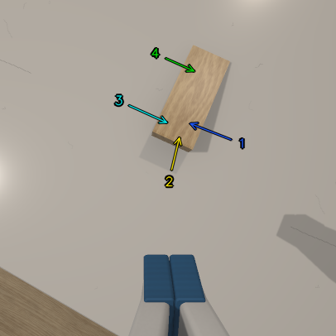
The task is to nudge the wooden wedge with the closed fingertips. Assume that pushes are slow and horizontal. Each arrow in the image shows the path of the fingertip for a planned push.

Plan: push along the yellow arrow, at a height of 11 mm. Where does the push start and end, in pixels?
From (171, 169) to (179, 137)

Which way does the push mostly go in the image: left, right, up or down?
up

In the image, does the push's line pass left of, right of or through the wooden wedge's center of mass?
Through it

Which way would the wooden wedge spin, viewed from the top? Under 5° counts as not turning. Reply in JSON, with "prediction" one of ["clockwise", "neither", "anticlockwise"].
{"prediction": "neither"}
